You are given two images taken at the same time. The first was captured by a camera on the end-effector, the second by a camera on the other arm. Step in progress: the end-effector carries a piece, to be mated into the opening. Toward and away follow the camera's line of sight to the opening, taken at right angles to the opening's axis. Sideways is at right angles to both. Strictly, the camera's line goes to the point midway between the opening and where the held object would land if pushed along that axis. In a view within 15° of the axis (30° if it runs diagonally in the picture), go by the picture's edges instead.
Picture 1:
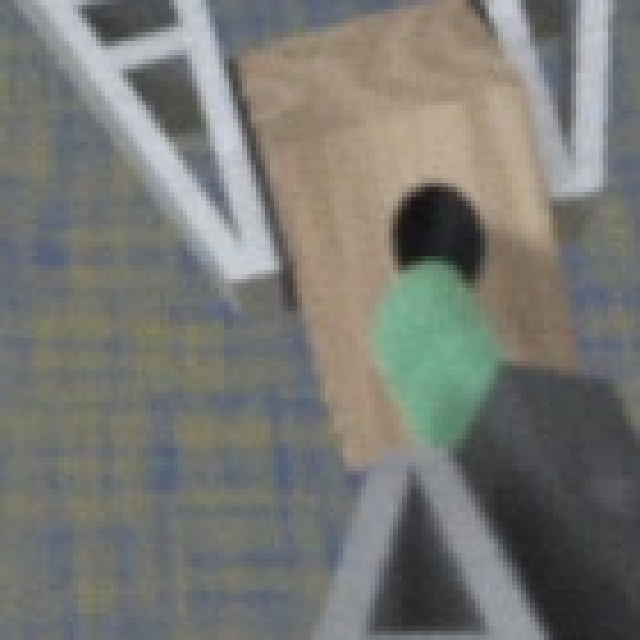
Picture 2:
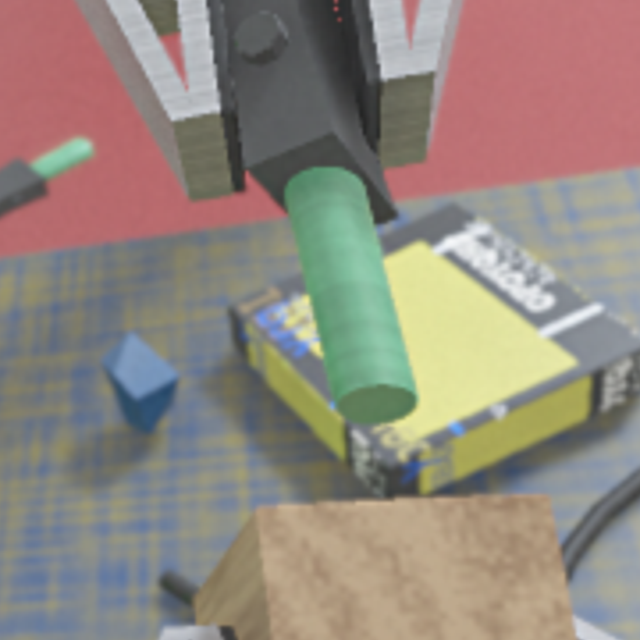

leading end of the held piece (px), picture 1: (414, 314)
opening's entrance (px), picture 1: (438, 243)
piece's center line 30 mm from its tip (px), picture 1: (560, 587)
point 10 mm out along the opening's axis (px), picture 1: (469, 304)
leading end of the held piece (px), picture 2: (377, 405)
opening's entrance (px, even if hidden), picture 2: (342, 540)
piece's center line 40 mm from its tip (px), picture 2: (277, 5)
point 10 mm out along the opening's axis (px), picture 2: (325, 418)
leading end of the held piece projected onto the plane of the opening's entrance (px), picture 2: (398, 536)
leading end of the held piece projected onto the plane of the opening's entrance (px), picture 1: (385, 248)
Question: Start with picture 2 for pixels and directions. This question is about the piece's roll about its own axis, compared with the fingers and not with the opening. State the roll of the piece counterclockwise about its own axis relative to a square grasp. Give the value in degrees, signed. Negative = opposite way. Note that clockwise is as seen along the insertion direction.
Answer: -18
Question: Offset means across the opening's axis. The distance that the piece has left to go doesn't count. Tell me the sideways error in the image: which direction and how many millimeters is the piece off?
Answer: Right, 4.0 mm
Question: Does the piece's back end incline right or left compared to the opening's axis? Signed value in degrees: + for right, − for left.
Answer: -4
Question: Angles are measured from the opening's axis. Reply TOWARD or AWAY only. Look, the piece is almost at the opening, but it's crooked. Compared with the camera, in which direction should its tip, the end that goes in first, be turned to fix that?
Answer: AWAY
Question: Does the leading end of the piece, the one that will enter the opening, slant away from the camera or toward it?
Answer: toward
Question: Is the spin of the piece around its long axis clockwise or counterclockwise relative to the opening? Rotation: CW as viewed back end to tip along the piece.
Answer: clockwise
